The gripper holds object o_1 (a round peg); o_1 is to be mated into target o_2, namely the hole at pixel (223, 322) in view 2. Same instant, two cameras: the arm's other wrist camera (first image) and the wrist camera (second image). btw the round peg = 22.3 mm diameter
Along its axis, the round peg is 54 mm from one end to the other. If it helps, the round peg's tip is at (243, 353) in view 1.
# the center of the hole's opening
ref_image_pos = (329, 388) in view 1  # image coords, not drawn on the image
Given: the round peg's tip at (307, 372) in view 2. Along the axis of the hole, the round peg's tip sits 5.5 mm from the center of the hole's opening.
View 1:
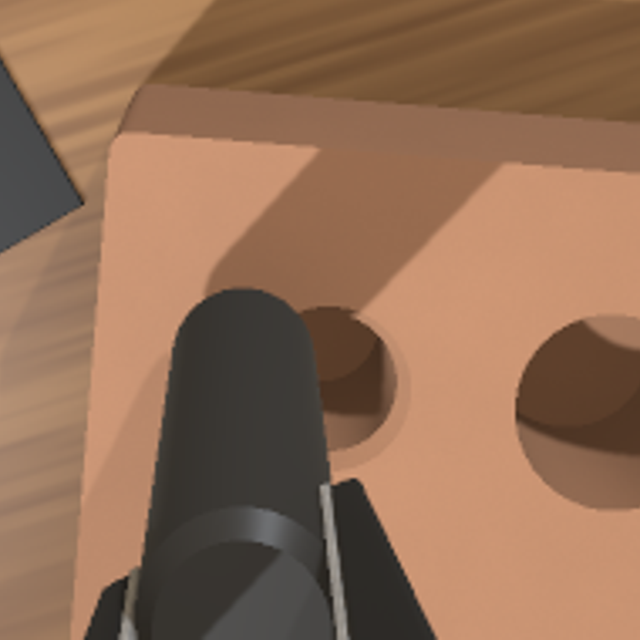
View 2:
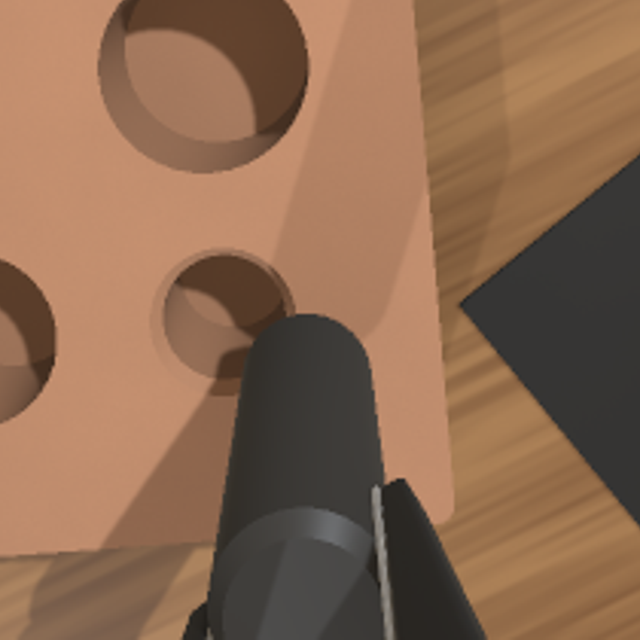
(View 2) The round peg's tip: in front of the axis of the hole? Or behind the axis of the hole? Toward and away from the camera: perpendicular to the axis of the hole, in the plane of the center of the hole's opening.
behind
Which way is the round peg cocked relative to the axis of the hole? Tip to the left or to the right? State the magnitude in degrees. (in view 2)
0°
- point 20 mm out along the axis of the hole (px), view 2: (210, 380)
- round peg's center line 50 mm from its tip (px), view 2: (304, 594)
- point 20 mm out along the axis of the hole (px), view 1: (341, 467)
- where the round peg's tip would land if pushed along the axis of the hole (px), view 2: (307, 357)
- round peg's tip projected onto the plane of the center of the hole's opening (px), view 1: (243, 335)
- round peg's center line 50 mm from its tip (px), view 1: (241, 602)
